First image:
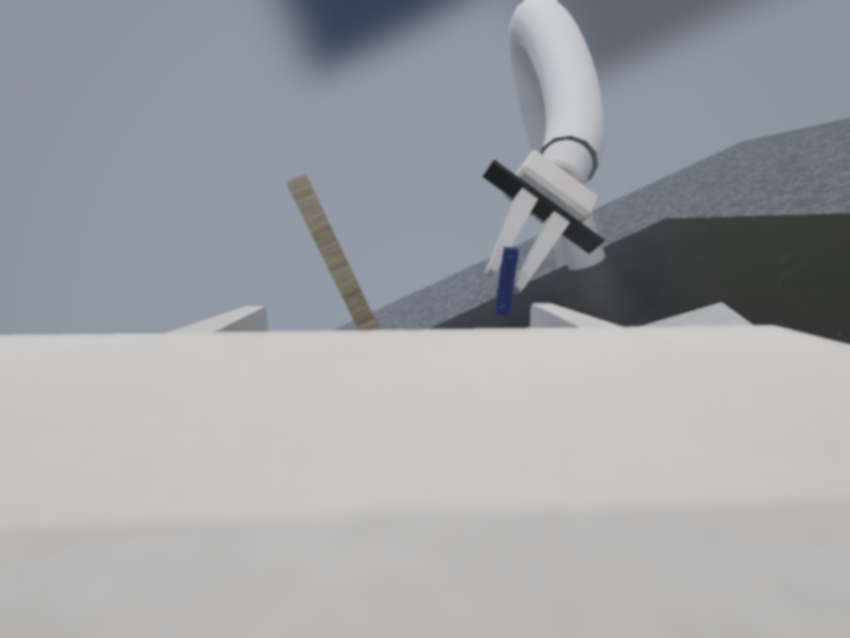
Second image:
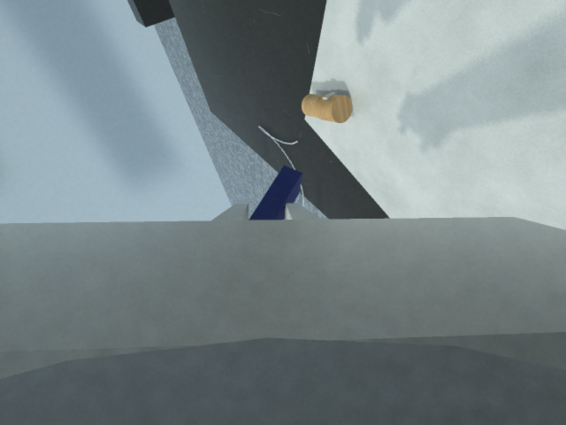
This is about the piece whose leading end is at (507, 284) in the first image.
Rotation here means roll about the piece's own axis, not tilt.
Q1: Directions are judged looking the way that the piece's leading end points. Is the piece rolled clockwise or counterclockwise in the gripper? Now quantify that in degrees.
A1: 29° clockwise
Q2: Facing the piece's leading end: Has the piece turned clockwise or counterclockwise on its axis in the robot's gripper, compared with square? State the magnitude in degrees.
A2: 29° counterclockwise
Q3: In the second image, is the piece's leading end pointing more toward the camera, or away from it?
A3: away
